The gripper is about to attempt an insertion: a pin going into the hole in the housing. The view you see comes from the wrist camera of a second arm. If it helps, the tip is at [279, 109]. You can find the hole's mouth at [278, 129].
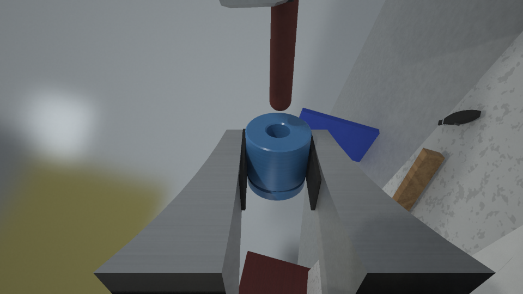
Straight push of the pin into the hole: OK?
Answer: Yes. It's lined up and straight, so push it straight in.
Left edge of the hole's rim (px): [266, 129]
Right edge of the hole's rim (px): [290, 130]
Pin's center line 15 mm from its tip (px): [282, 62]
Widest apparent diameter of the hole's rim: 24 px
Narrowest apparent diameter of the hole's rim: 14 px
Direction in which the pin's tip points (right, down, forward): [0.00, 0.77, 0.64]
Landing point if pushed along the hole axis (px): [278, 129]
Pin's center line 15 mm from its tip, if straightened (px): [282, 62]
